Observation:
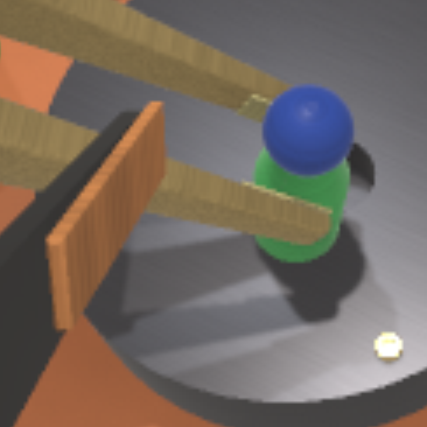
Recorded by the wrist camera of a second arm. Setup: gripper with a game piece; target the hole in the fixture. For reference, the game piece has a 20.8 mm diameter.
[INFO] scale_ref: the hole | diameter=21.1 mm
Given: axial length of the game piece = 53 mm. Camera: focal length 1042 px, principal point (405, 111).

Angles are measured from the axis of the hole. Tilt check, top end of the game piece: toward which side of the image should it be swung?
Left
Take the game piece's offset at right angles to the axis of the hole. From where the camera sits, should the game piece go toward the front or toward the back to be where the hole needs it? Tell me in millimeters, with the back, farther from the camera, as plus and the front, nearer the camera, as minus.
+13.1 mm
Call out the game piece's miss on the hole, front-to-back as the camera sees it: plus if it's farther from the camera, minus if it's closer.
-13.1 mm
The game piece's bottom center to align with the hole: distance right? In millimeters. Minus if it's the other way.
11.2
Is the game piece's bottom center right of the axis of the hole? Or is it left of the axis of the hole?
Left
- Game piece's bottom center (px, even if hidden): (295, 222)
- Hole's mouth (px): (333, 174)
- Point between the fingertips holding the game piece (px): (325, 175)
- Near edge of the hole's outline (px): (341, 212)
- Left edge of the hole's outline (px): (291, 183)
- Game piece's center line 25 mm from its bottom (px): (302, 173)
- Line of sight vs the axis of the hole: 28 degrees
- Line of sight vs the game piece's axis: 25 degrees
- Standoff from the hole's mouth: 4.7 mm
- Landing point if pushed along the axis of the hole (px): (297, 231)
